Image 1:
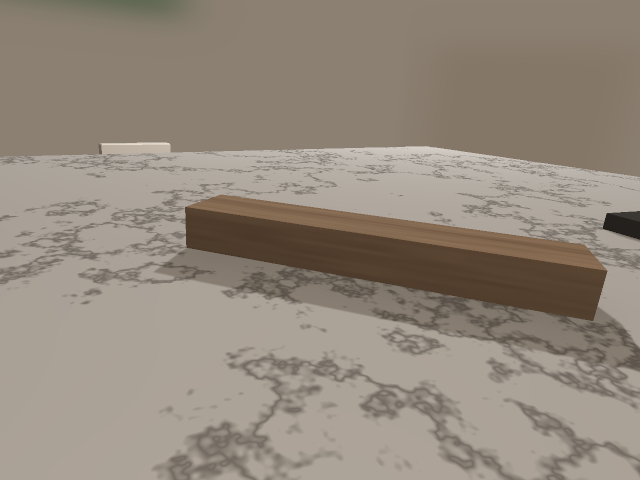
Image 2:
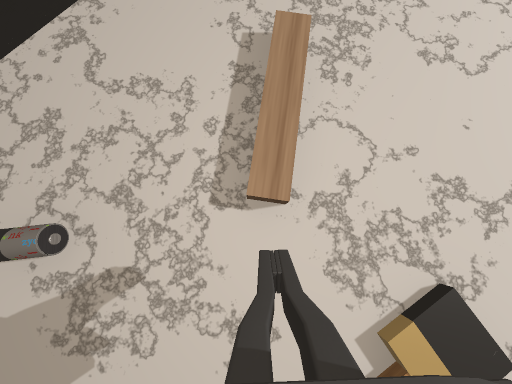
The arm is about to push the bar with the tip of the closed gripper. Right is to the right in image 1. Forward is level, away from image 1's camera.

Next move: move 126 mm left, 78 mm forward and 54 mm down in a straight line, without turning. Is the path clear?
Yes
